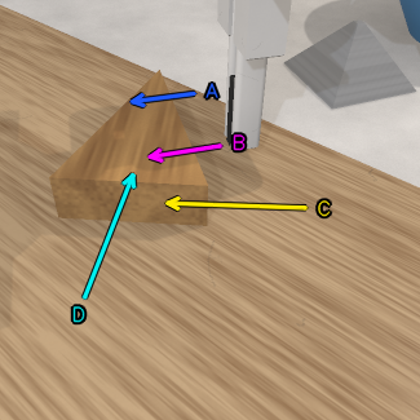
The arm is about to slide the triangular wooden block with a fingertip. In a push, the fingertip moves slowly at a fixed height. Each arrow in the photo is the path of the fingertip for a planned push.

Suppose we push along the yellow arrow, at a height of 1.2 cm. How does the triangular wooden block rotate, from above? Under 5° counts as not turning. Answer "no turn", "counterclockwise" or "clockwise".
clockwise
